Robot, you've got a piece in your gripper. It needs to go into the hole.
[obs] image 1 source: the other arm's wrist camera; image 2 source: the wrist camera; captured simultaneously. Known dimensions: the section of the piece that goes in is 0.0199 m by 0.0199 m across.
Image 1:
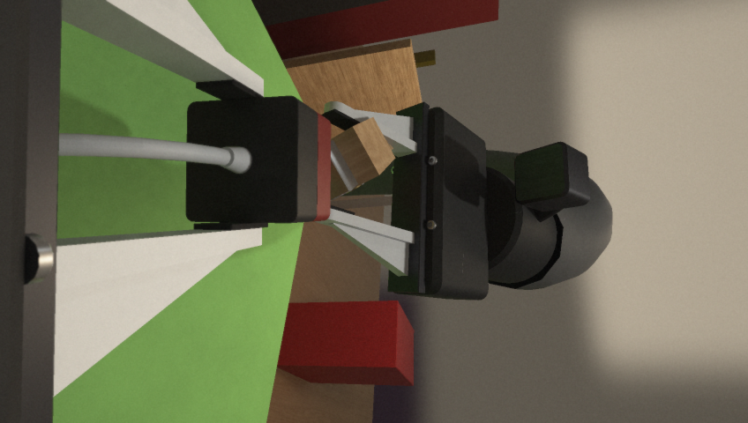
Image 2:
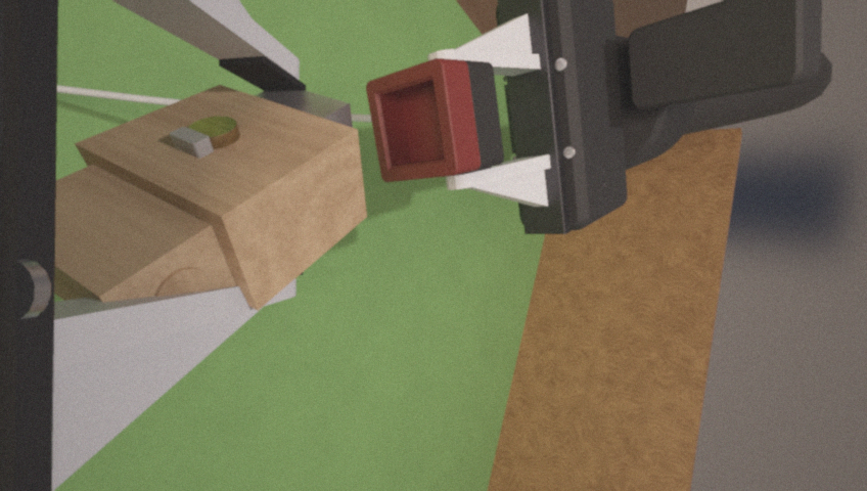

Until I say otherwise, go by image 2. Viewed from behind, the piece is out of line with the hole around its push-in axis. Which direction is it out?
Clockwise

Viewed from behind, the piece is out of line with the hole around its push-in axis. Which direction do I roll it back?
Counterclockwise

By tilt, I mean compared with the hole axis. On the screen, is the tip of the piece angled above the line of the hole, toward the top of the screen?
Yes

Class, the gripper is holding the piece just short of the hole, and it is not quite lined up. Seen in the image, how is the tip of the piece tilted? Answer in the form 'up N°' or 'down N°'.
up 20°

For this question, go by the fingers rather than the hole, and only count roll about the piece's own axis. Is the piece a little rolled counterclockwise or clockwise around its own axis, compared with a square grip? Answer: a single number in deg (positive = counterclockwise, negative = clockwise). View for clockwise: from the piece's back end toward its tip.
-24

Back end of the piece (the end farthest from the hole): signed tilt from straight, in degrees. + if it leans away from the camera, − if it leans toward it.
-4°

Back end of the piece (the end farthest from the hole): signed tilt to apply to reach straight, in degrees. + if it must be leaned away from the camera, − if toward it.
4°

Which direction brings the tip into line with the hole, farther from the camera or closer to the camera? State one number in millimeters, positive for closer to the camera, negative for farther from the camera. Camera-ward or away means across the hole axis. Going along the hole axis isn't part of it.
0.7

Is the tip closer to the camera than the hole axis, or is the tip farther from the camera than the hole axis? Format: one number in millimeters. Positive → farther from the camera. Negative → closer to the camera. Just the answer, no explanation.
0.7
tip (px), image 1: [316, 179]
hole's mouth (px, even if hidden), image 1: [283, 170]
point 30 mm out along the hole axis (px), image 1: [318, 178]
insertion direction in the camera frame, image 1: [-0.22, -0.02, -0.97]
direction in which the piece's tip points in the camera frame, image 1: [-0.25, 0.32, -0.91]
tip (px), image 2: [323, 131]
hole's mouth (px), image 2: [408, 126]
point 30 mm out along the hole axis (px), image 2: [321, 133]
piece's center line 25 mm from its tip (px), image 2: [239, 182]
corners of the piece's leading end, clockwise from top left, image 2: [286, 84], [349, 103], [358, 177], [301, 155]
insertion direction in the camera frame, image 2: [0.64, -0.24, 0.73]
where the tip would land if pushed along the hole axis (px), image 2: [406, 124]
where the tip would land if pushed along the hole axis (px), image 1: [281, 172]

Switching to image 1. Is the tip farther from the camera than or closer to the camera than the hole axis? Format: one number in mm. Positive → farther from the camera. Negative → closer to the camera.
0.5

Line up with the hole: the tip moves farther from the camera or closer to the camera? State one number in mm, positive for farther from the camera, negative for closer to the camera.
-0.5
